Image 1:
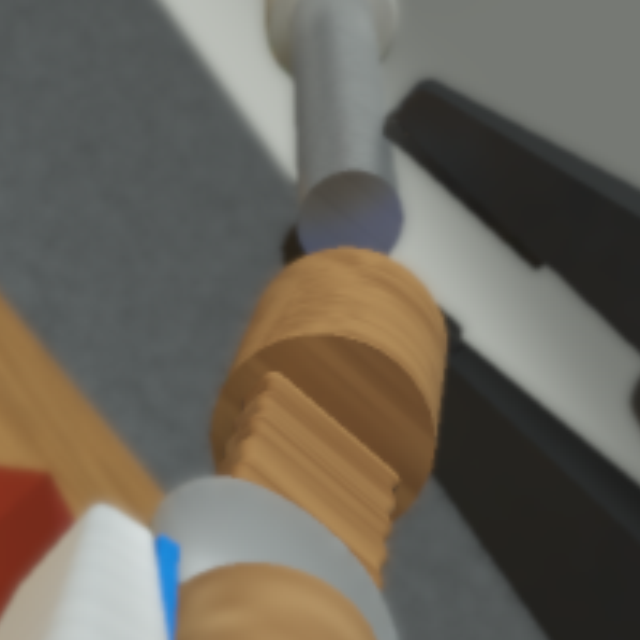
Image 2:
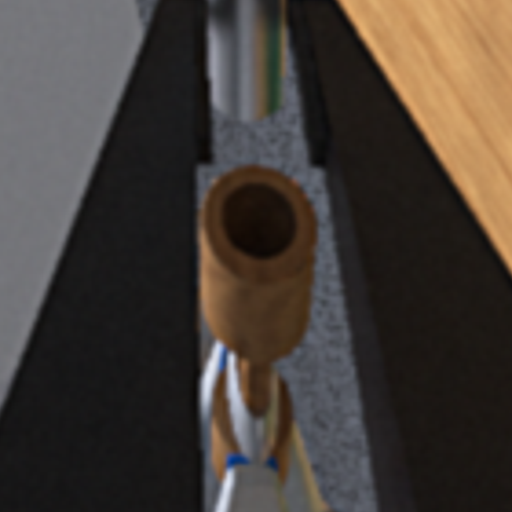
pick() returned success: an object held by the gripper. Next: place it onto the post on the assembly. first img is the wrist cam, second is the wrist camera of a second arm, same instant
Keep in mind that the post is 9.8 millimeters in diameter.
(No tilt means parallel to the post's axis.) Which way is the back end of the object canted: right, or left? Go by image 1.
It's canted left.
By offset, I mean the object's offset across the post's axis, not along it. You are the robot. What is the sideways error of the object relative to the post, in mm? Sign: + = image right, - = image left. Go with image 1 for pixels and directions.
-1.3 mm
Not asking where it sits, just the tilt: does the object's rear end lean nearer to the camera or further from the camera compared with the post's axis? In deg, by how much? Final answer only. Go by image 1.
8.1° nearer
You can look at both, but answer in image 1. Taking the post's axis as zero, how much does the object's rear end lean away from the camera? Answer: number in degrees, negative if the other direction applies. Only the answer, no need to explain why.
-8.1
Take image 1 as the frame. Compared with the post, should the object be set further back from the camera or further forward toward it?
Further forward
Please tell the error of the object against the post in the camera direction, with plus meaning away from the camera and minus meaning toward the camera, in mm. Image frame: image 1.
+0.9 mm
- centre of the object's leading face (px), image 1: (346, 345)
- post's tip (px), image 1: (350, 222)
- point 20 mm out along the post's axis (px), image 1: (361, 326)
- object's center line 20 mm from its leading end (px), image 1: (319, 447)
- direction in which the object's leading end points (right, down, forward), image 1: [0.19, -0.55, 0.81]
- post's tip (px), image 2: (246, 92)
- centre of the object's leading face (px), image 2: (258, 219)
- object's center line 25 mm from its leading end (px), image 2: (255, 320)
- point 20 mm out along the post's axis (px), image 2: (247, 214)
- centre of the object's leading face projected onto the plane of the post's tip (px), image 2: (258, 91)
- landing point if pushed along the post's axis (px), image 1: (337, 233)
